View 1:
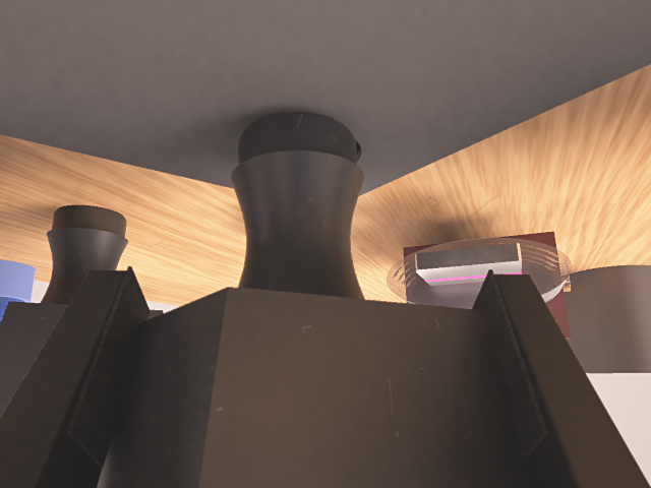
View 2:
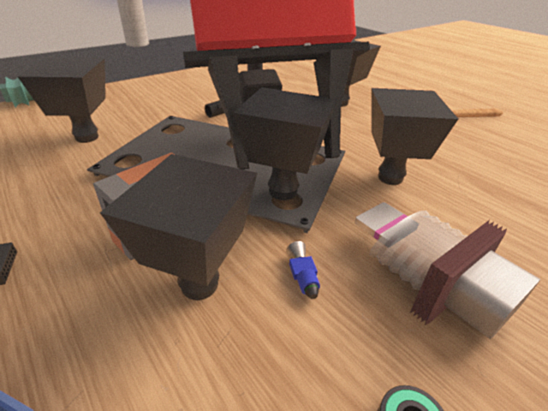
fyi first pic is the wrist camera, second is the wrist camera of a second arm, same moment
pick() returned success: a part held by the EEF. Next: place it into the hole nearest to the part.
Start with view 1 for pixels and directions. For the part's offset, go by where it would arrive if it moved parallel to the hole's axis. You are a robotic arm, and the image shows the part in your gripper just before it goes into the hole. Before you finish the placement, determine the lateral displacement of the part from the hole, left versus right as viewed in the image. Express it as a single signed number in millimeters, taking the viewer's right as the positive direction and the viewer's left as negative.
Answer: -1.1 mm

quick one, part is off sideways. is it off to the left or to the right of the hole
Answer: to the left

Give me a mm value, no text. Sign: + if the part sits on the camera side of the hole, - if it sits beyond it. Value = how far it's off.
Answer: 8.0
